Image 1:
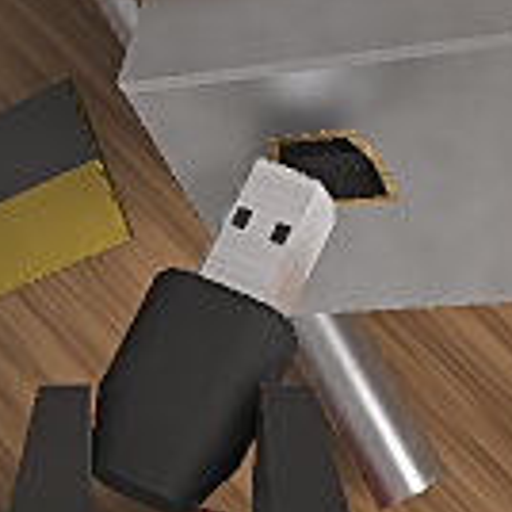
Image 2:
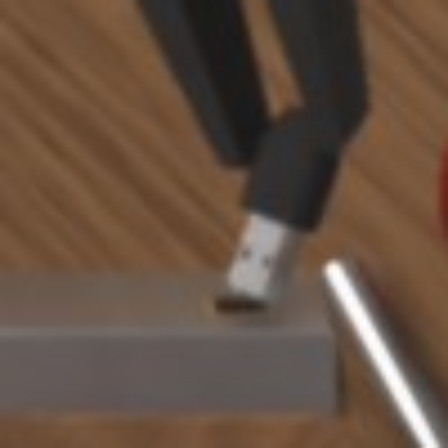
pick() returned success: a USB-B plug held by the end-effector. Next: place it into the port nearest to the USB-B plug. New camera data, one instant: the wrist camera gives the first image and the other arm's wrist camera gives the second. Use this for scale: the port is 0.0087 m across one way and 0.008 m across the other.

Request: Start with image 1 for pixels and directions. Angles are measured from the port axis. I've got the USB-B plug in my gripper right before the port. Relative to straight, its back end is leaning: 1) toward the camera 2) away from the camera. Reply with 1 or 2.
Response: 2

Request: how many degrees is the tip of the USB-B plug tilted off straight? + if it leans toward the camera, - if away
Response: +16°

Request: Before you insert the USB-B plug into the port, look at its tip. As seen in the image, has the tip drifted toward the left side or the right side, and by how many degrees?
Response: The right side, 13 degrees

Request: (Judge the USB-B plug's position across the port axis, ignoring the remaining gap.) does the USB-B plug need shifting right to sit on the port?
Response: yes

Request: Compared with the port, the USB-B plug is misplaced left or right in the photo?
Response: Left

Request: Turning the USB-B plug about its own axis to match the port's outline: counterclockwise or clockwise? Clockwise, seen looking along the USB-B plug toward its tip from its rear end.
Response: Counterclockwise

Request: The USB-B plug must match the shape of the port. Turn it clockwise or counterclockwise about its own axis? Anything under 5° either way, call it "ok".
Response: Counterclockwise
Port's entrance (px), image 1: [327, 170]
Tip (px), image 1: [291, 186]
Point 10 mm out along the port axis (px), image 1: [306, 263]
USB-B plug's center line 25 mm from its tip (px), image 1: [161, 443]
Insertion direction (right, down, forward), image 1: [0.23, -0.84, 0.50]
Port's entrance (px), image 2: [239, 306]
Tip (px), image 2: [252, 291]
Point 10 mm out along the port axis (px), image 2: [239, 244]
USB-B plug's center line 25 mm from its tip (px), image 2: [304, 141]
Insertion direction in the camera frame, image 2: [-0.02, 0.99, 0.11]
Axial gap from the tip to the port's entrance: 3 mm
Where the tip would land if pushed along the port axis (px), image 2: [252, 309]
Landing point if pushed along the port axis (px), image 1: [298, 159]
